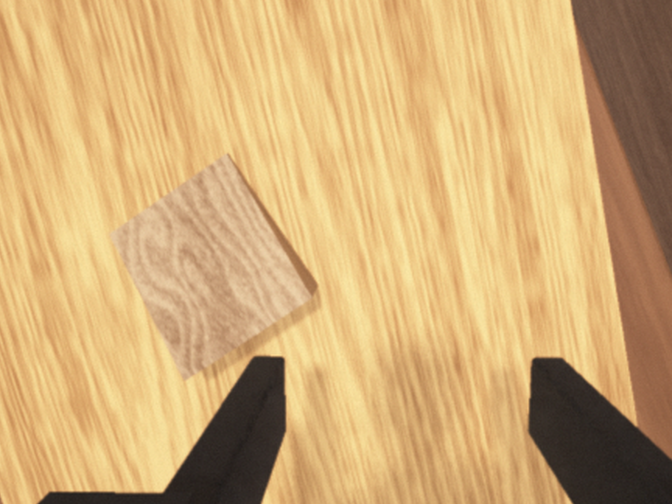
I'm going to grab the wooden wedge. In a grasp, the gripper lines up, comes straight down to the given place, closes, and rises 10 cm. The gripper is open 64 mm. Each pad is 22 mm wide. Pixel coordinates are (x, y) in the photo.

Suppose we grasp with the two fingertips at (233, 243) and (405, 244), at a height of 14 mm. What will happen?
A finger hits the wooden wedge on the way in.
